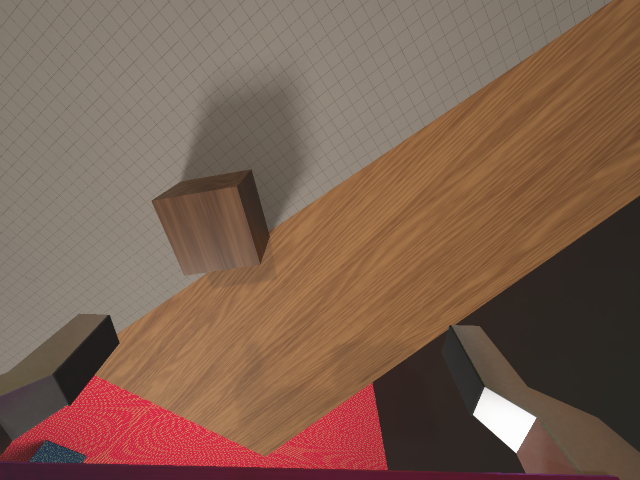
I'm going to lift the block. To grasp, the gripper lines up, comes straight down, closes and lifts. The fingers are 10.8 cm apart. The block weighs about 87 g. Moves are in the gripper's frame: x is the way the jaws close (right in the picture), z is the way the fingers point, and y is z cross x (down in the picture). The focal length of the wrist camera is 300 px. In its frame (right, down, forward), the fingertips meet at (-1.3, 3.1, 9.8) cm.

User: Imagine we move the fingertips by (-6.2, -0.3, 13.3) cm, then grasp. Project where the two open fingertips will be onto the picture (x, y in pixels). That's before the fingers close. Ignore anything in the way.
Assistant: (140, 190) and (292, 195)

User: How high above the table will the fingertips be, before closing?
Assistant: 1.9 cm

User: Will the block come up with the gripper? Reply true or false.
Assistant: true

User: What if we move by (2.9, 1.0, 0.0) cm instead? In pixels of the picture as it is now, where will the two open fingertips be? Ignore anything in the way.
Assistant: (208, 354) and (520, 363)

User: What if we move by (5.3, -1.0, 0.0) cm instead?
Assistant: (278, 310) and (617, 321)

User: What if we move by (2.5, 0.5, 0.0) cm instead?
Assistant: (194, 343) and (514, 352)

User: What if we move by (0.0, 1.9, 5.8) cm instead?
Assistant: (192, 278) and (396, 284)

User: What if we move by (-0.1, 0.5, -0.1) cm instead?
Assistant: (113, 341) and (439, 351)

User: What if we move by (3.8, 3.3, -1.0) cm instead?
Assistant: (233, 425) and (541, 433)

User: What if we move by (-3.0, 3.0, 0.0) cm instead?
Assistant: (53, 387) and (346, 395)
